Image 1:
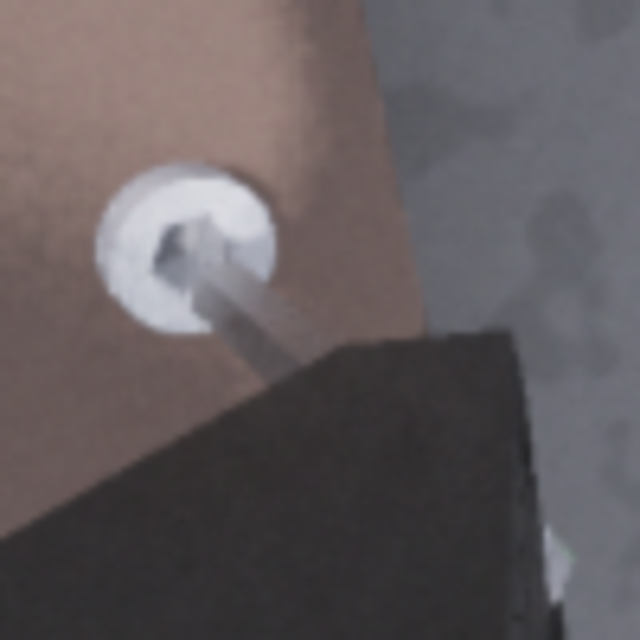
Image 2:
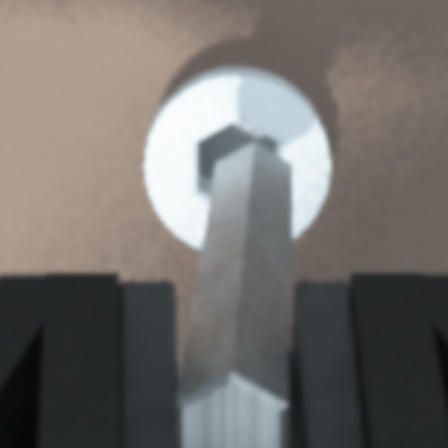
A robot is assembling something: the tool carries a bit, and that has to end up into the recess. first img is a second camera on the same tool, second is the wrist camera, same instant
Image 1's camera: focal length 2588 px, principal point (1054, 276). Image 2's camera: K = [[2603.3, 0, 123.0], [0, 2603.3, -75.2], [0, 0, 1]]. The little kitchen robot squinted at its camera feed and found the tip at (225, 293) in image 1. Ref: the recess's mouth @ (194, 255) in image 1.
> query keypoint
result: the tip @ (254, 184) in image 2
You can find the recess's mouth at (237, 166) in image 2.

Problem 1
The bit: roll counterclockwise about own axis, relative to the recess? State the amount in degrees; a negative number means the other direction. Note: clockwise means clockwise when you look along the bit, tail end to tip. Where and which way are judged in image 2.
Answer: 0
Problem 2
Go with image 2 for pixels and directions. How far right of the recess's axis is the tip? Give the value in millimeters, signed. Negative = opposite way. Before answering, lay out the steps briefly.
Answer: Tip at (254, 184), recess at (237, 166)
Gap along the axis ≈ 4.6 mm
Pushed straight in, it lands at (252, 167)
Its miss has a component of 14.8 px right
Scale that way ≈ 19.43 px/mm
Offset = 14.8 / 19.43 = 0.8 mm
Final answer: 0.8
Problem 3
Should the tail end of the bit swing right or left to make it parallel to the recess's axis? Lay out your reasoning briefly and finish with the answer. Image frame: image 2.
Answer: Tip at (254, 184)
30 mm back along its center line: (239, 346)
If it were straight, that would be at (271, 334)
The difference has a component of 31.4 px left
At about 26.13 px/mm, that's 31.4 / 26.13 = 1.2 mm
Its tail end leans asin(1.2 / 30) = 2° that way, so its tip points right
Final answer: Right
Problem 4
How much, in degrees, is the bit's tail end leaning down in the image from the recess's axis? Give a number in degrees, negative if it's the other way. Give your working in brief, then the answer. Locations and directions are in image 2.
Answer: Tip at (254, 184)
30 mm back along its center line: (239, 346)
If it were straight, that would be at (271, 334)
The difference has a component of 12.5 px down in the image
At about 25.61 px/mm, that's 12.5 / 25.61 = 0.5 mm
Its tail end leans asin(0.5 / 30) = 1° that way, so its tip points up in the image
Final answer: 1
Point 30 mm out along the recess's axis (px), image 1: (405, 452)
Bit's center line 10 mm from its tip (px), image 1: (287, 350)
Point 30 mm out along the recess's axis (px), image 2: (248, 305)
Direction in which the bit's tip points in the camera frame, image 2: [0.07, -0.11, 0.99]
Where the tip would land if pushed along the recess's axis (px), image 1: (197, 267)
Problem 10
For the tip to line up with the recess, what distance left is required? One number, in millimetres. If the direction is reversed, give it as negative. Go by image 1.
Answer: 0.0
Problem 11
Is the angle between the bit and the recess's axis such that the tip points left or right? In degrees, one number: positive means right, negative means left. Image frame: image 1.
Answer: 1
